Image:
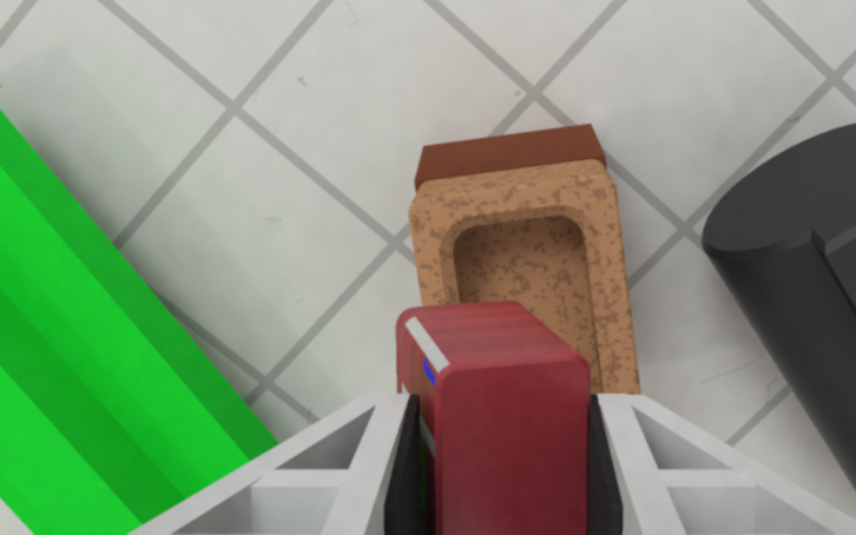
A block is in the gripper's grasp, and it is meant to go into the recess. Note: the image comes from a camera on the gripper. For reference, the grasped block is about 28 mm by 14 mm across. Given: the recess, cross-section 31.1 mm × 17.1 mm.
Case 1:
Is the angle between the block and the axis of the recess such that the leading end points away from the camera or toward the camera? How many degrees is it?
2° away
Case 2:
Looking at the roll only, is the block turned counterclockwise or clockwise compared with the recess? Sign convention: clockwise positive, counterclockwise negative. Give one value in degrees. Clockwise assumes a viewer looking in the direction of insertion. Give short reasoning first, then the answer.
Across its leading end, its midline runs from x=401, y=437 to x=521, y=425
Matched to the recess, that would run from x=402, y=445 to x=520, y=417
So it's rolled about 8° clockwise
Answer: 8
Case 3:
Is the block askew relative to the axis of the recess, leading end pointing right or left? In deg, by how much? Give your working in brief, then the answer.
Leading end at x=462, y=431
20 mm back along its center line: x=513, y=510
If it were straight, that would be at x=453, y=520
The difference has a component of 59.9 px right
At about 11.39 px/mm, that's 59.9 / 11.39 = 5.3 mm
Its rear end leans asin(5.3 / 20) = 15° that way, so its leading end points left
Answer: 15° left
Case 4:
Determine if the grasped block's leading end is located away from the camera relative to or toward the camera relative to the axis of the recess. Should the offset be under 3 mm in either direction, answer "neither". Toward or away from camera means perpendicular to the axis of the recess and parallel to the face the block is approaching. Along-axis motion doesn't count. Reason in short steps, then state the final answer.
Leading end at x=462, y=431, recess at x=531, y=340
Gap along the axis ≈ 24.7 mm
Pushed straight in, it lands at x=469, y=356
Its miss has a component of 16.9 px away from the camera
Scale that way ≈ 7.45 px/mm
Offset = 16.9 / 7.45 = 2.3 mm
Answer: neither
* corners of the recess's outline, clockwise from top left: x=448, y=232, x=582, y=214, x=611, y=445, x=481, y=461
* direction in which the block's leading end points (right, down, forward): [-0.26, -0.12, 0.96]
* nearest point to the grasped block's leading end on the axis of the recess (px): x=536, y=411
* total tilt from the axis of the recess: 15°
